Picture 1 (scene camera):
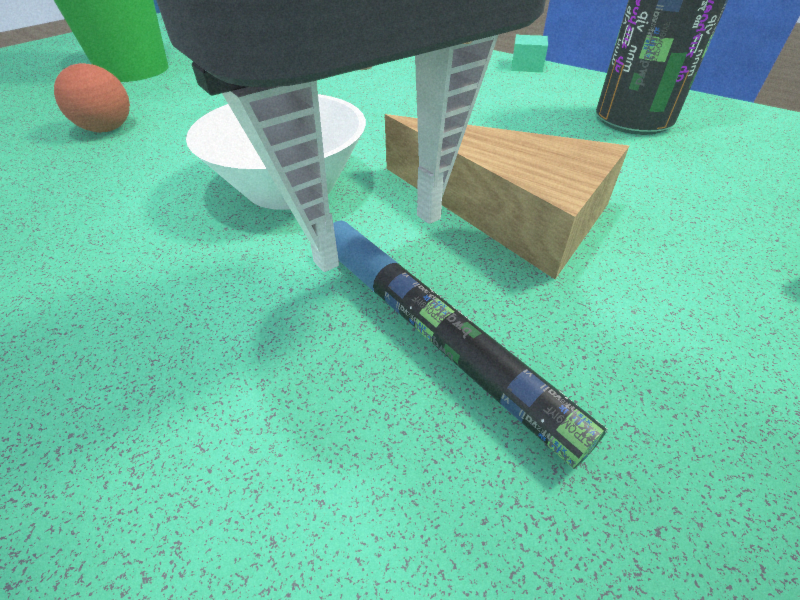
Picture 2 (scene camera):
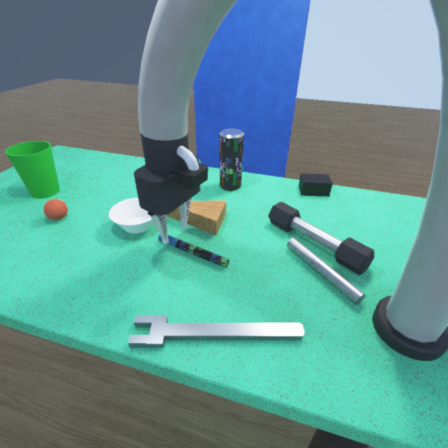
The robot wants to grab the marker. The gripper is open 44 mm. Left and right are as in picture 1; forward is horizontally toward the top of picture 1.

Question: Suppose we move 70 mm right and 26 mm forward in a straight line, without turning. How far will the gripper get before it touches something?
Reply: About 36 mm
